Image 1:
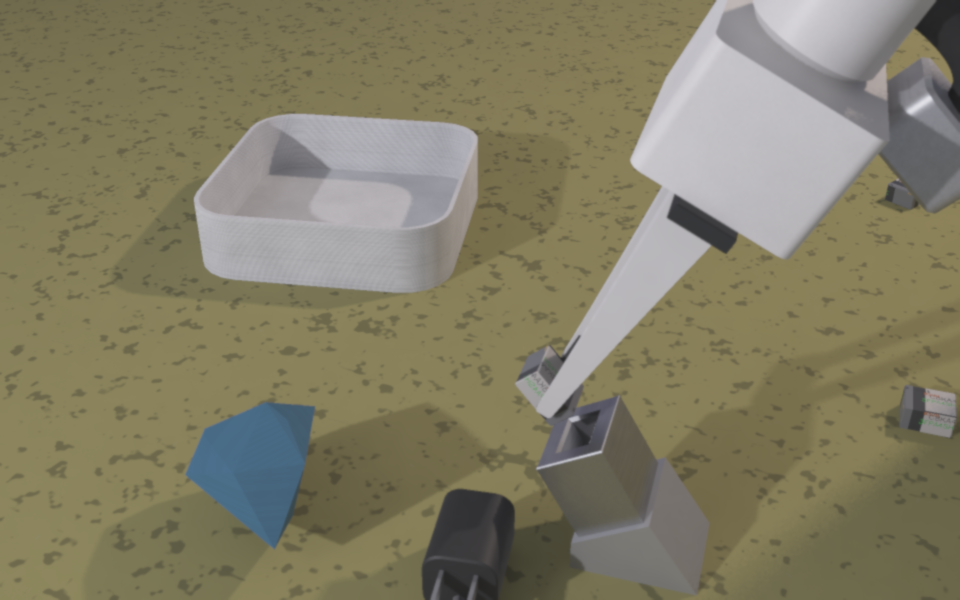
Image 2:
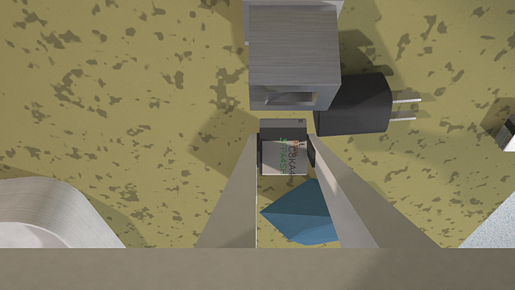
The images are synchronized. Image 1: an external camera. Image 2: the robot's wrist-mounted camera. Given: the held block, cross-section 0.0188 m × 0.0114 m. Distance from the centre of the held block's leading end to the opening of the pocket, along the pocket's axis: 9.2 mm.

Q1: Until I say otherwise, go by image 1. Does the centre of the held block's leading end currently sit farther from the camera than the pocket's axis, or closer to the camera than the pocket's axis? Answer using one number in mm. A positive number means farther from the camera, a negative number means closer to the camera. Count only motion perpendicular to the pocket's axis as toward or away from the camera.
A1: 3.9
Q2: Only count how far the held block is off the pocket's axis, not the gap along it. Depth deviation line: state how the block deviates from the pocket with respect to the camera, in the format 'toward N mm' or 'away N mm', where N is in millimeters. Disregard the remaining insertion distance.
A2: away 3.9 mm
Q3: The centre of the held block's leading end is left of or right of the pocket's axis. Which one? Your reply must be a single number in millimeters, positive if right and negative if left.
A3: 1.3
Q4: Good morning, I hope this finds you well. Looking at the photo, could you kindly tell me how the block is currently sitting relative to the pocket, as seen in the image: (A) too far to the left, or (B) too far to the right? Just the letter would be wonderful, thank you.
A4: B
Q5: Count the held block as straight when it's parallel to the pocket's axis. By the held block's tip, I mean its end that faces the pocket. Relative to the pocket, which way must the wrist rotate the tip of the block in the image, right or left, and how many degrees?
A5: Left, 8 degrees
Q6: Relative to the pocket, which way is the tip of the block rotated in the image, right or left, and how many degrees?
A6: Right, 8 degrees
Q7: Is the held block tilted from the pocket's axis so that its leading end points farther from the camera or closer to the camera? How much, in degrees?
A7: Closer, 5 deg
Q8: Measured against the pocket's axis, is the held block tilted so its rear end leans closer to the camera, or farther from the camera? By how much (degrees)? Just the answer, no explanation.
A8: Farther, 5 deg
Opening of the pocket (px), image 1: [578, 431]
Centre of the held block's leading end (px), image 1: [568, 406]
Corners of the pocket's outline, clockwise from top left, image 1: [570, 419], [597, 412], [587, 443], [559, 450]
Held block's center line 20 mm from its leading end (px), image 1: [536, 368]
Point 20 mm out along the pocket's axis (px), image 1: [554, 390]
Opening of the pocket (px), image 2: [291, 99]
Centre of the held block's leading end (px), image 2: [282, 120]
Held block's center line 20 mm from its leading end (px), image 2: [282, 168]
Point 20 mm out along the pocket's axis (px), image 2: [292, 145]
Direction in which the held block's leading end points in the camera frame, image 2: [0.00, -1.00, 0.09]
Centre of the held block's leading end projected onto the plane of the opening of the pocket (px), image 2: [281, 99]
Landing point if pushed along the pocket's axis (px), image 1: [578, 425]
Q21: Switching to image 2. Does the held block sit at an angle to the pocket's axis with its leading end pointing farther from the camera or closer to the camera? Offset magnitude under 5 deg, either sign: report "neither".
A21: Closer
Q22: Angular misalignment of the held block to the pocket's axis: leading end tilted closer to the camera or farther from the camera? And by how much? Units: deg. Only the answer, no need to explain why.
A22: Closer, 10 deg
